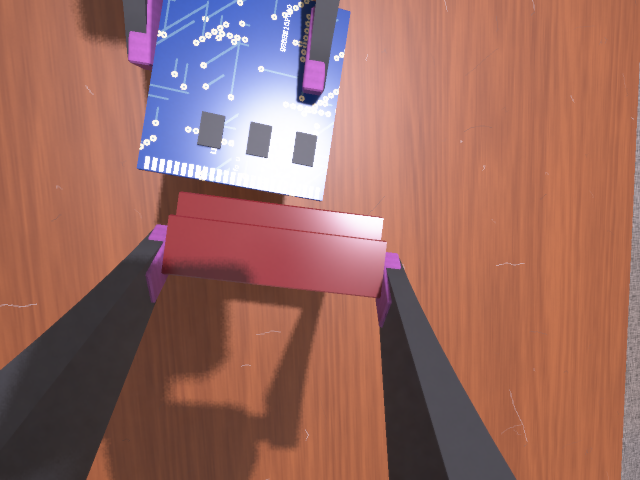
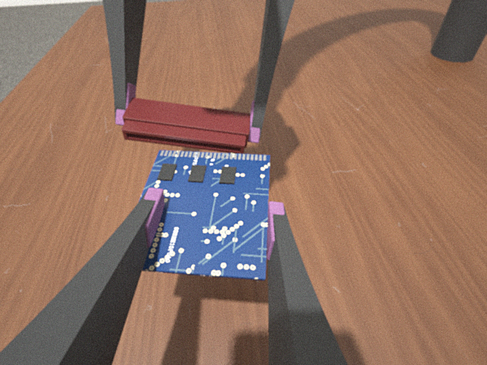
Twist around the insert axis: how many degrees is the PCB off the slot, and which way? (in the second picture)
8.1°, counterclockwise

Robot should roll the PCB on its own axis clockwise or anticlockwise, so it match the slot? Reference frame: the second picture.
clockwise

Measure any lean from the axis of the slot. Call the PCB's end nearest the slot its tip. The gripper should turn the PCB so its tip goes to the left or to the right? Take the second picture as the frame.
So the tip goes to the left.

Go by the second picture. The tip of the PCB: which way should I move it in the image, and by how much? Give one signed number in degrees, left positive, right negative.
1.7°

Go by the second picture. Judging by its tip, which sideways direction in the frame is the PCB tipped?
Right

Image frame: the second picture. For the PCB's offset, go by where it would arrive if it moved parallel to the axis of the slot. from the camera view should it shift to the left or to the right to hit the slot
to the left

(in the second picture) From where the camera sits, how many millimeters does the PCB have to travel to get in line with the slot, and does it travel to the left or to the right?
15.3 mm, to the left

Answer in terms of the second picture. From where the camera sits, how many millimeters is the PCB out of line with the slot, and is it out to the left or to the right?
15.3 mm, to the right

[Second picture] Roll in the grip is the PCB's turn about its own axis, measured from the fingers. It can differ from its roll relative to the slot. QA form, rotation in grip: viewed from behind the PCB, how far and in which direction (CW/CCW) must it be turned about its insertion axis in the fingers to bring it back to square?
7.5° CW
